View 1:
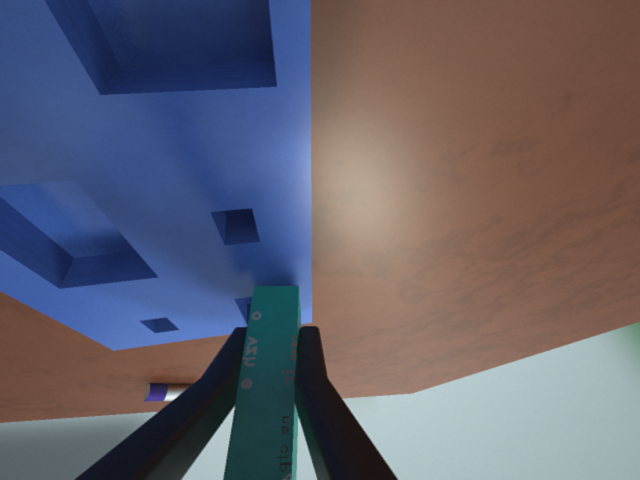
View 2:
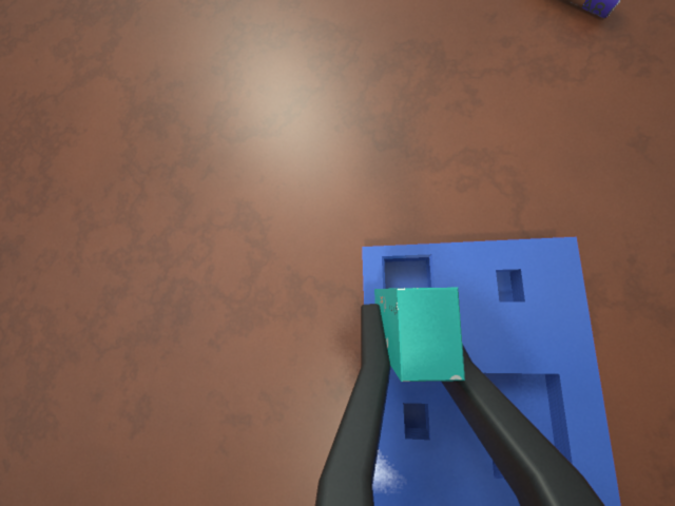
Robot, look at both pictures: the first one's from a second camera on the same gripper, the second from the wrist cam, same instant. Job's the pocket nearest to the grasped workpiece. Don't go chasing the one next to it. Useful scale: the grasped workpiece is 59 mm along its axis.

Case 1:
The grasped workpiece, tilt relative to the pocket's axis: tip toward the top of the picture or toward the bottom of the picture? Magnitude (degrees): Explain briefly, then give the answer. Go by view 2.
Tip at (393, 315)
50 mm back along its center line: (422, 329)
If it were straight, that would be at (399, 321)
The difference has a component of 8.1 px toward the bottom of the picture
At about 3.29 px/mm, that's 8.1 / 3.29 = 2.5 mm
Its tail end leans asin(2.5 / 50) = 3° that way, so its tip points toward the top of the picture
So: 3 deg up
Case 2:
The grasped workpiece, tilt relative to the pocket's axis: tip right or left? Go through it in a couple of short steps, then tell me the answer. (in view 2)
Tip at (393, 315)
50 mm back along its center line: (422, 329)
If it were straight, that would be at (399, 321)
The difference has a component of 22.4 px right
At about 3.28 px/mm, that's 22.4 / 3.28 = 6.8 mm
Its tail end leans asin(6.8 / 50) = 8° that way, so its tip points left
So: Left
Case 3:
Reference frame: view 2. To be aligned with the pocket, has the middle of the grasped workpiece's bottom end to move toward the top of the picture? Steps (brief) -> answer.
Tip at (393, 315), pocket at (408, 288)
Gap along the axis ≈ 1.9 mm
Pushed straight in, it lands at (393, 315)
Its miss has a component of 27.0 px toward the bottom of the picture
Scale that way ≈ 2.07 px/mm
Offset = 27.0 / 2.07 = 13.0 mm
So: Yes
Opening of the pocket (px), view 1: (265, 311)
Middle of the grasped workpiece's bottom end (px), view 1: (279, 301)
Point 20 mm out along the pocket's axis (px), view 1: (266, 355)
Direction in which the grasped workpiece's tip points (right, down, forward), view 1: [-0.02, -0.76, 0.65]
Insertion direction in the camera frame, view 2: [0.15, 0.17, 0.97]
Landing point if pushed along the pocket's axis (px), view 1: (279, 296)
